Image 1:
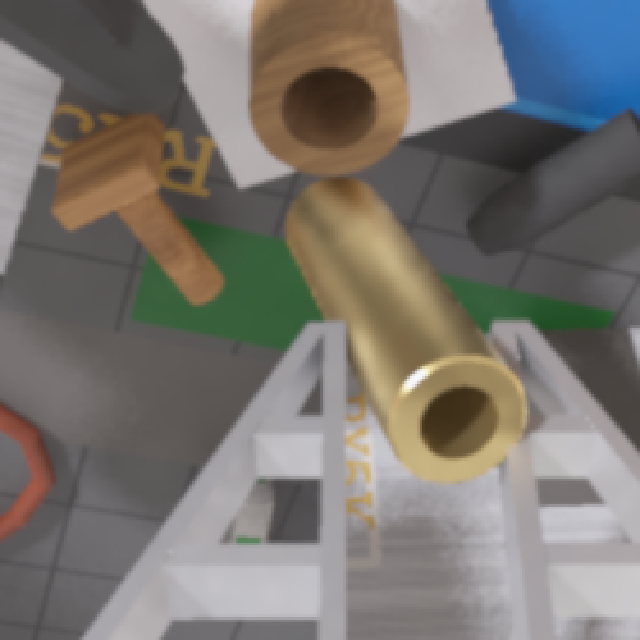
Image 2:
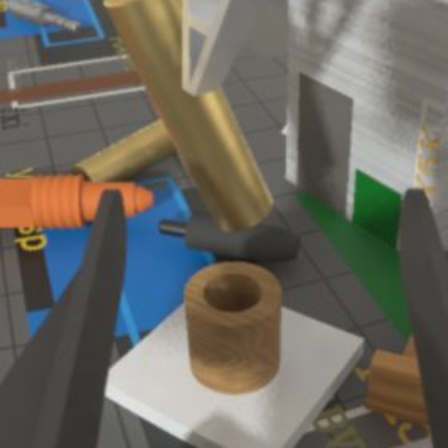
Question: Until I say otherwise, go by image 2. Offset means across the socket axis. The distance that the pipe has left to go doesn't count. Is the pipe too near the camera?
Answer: No
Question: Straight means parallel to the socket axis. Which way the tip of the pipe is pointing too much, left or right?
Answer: It points too much to the right.
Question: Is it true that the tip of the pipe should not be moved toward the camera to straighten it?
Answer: No
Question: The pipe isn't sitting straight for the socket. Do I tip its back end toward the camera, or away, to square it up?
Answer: Away
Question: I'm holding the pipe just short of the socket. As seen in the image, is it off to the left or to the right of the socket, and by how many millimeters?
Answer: To the right, 3.0 mm
